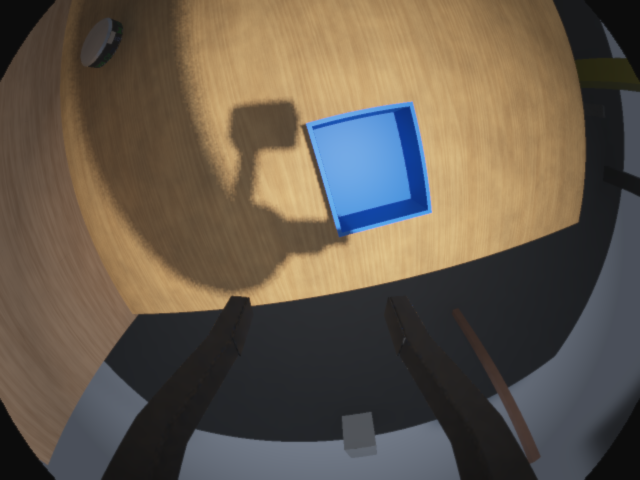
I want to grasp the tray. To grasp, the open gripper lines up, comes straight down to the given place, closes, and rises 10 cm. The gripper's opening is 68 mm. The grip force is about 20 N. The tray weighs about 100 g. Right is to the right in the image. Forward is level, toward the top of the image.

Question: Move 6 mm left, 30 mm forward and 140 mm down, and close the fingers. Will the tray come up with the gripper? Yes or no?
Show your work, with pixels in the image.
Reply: Open fingertips: [279, 189] and [345, 189]
Their height above the table: 28 mm
Way in: clear.
The fingers overlap it by 23 mm from their tips.
Width at the pads: 5 mm
Once gripped, the pads press on it head-on.
Weight: about 100 g
Center of mass: [369, 165], 49 mm horizontally from the middle of where it's gripped
The pads can hold that.
Answer: Yes
